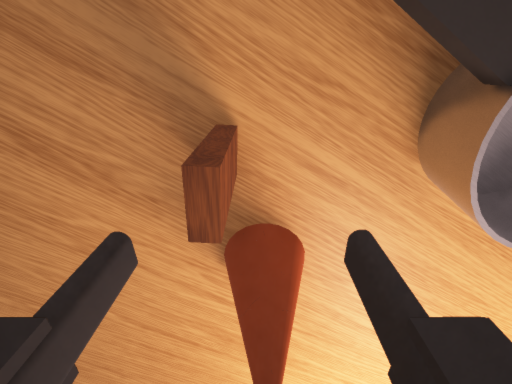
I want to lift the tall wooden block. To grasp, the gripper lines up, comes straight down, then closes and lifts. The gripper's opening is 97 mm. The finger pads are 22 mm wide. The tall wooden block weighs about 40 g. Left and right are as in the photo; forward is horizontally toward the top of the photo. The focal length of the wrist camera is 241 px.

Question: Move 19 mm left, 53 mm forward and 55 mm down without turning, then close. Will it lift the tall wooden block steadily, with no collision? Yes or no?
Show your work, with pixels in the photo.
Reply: Open fingertips: [126, 113] and [295, 110]
Their height above the table: 51 mm
Way in: clear.
Between the pads: nothing. They close 5 mm to the side of it.
Answer: No
